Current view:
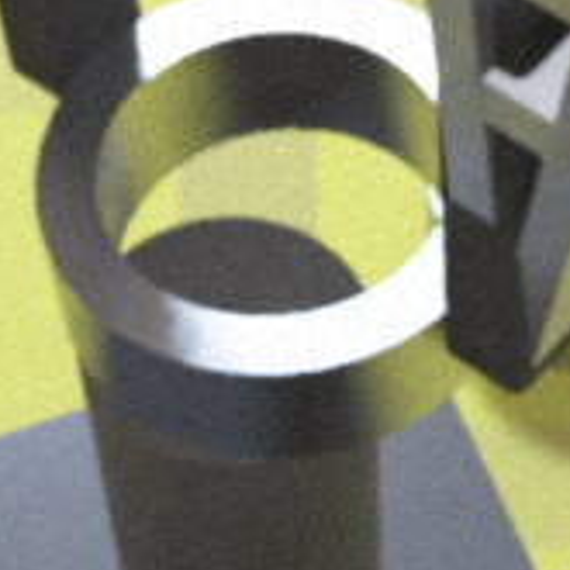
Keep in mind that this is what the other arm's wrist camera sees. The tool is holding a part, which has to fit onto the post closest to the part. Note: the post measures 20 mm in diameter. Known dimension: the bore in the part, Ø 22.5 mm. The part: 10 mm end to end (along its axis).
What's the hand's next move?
Shift the part 4.5 mm to the left and 3.5 mm nearer to the camera. Then push it straight on.
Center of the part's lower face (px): (287, 265)
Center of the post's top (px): (226, 337)
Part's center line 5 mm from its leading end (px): (281, 218)
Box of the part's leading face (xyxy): [59, 84, 516, 461]
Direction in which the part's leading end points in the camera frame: [0.05, 0.43, 0.90]
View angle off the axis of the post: 36°
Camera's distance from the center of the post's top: 16.9 cm
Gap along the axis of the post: 2.4 mm
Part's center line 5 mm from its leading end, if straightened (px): (283, 218)
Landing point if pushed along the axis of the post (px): (288, 288)
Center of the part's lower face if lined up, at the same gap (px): (223, 315)
